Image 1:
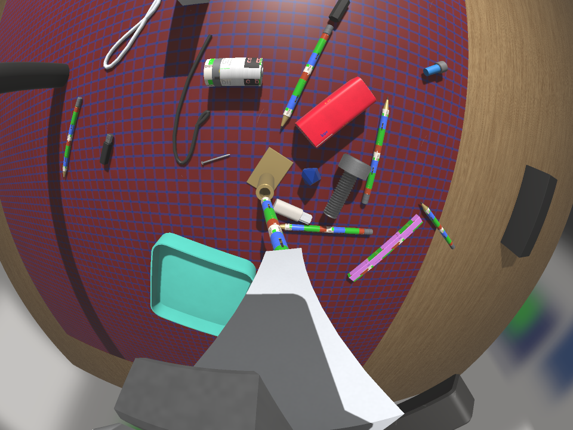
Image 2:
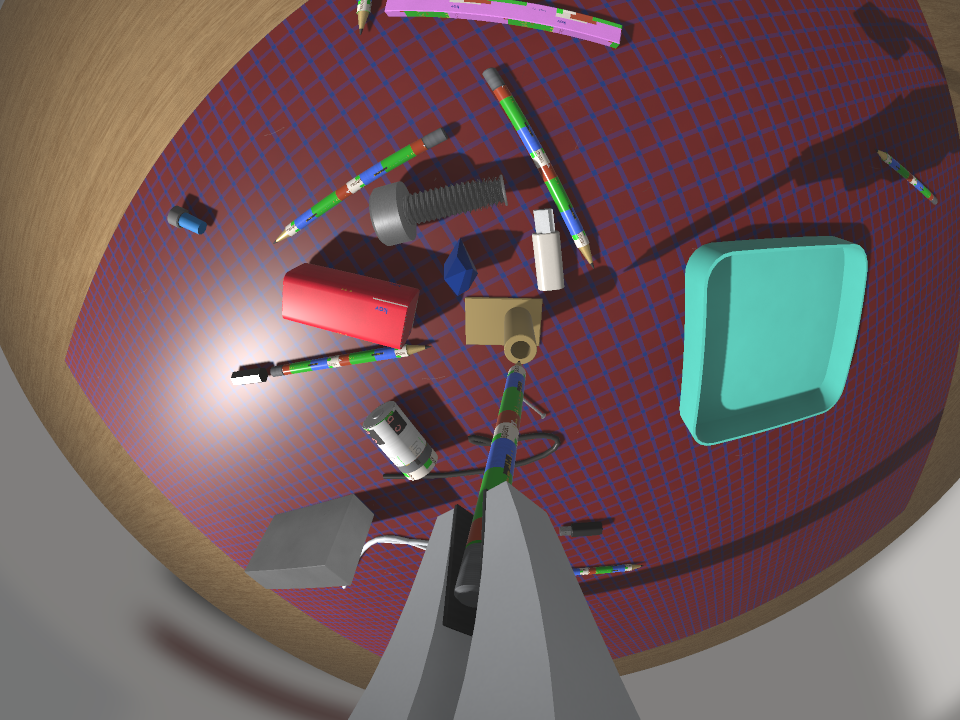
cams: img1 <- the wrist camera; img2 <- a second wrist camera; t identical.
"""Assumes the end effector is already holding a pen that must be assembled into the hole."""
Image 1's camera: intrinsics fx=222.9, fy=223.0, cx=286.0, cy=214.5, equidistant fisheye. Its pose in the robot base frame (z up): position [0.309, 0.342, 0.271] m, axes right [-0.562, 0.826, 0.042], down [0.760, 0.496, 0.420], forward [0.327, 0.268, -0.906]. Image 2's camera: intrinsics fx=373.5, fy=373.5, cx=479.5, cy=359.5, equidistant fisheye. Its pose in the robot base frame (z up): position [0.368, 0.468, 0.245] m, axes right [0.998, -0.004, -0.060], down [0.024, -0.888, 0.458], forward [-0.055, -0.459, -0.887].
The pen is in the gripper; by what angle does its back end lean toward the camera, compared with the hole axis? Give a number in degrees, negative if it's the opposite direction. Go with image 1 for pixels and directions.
+2.5
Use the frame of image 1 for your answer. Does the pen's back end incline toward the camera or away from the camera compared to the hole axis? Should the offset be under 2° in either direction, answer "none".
Toward
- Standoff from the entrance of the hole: 12.1 mm
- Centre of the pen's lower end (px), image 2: (519, 361)
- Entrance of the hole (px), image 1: (264, 192)
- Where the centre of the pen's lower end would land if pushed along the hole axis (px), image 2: (518, 351)
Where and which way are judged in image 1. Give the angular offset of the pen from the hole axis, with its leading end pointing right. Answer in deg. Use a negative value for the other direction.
-8.3
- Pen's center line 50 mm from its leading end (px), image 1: (270, 215)
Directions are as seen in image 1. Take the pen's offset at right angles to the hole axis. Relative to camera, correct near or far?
Far
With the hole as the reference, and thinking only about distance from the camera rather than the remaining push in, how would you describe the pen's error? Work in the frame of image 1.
Closer to the camera than the target
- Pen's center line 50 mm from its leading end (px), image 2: (512, 402)
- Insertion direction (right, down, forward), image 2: [0.06, -0.46, 0.89]
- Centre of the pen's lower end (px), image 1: (263, 195)
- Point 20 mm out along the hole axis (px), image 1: (263, 199)
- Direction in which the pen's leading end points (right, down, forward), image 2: [0.16, -0.35, 0.92]
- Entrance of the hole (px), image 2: (520, 350)
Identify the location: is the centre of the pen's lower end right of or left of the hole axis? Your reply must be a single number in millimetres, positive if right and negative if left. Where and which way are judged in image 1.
-0.6
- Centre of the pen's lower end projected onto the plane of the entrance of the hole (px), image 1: (264, 191)
